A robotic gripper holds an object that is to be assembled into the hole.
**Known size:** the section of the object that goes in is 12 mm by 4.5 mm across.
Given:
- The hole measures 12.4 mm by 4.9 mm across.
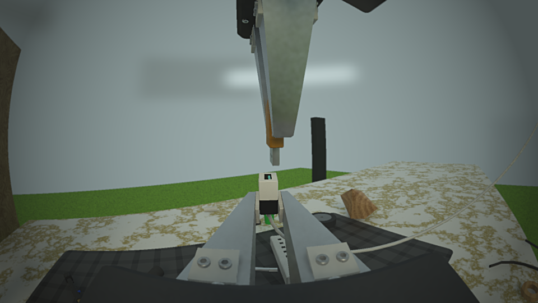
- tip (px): [274, 163]
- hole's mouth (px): [267, 176]
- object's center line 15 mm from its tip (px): [274, 141]
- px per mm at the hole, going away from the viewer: 0.4
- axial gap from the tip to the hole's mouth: 8.9 mm
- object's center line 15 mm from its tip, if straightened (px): [274, 141]
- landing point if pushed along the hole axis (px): [274, 176]
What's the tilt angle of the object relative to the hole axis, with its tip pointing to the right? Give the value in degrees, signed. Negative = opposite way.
-1
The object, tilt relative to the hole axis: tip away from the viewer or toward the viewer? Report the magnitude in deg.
away, 1°
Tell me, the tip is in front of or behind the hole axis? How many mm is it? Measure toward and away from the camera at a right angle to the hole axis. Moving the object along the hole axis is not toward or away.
Unclear from this view: probably between 8.0 mm in front and 2.0 mm behind. A closer look or another angle would help.
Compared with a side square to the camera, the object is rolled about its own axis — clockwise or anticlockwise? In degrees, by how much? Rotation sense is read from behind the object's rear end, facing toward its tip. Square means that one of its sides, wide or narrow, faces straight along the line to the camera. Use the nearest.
anticlockwise, 9°
